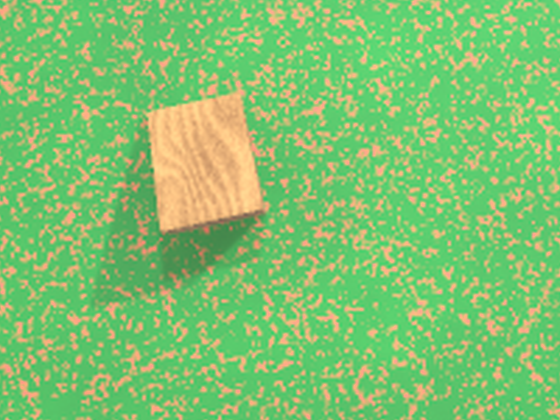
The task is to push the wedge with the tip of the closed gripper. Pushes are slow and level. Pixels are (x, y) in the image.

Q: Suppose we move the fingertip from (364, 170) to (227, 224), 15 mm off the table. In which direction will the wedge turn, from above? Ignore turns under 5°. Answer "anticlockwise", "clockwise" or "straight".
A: clockwise
